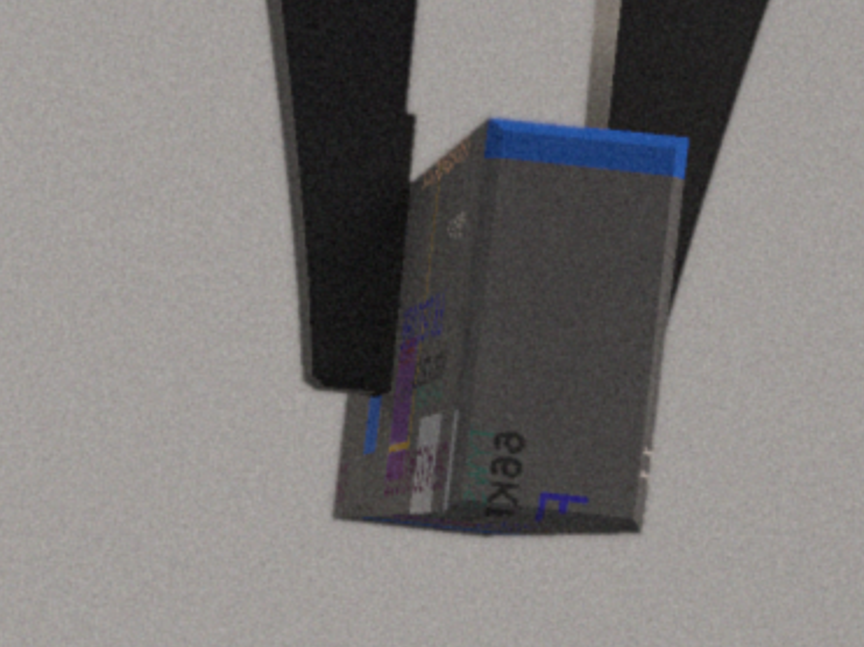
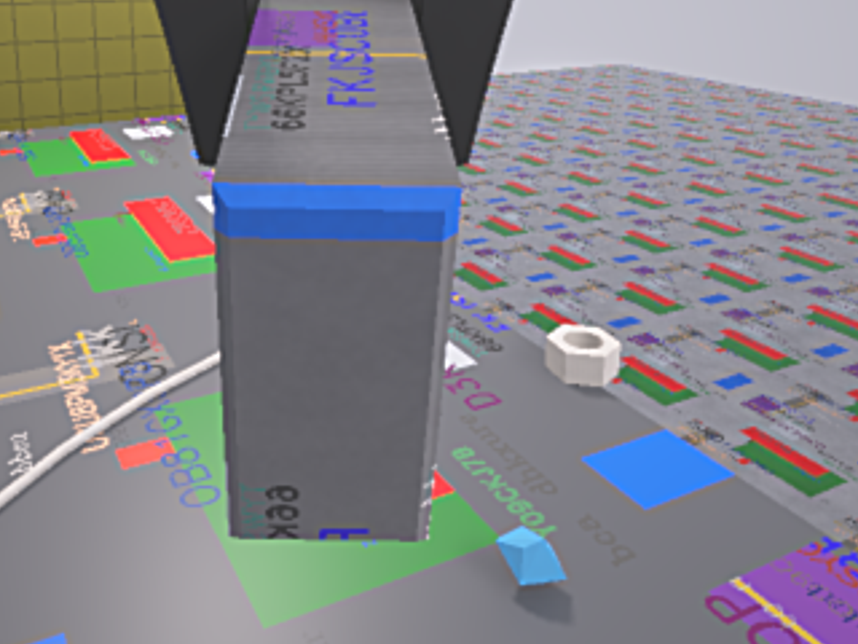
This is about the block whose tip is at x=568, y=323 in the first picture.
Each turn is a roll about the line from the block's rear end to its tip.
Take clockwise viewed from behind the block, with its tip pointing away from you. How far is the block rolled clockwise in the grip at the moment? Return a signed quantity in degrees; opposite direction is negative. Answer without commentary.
-1
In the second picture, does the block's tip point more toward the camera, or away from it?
toward
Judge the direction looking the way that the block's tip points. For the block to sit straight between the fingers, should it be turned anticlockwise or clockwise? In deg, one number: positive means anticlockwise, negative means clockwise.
-1
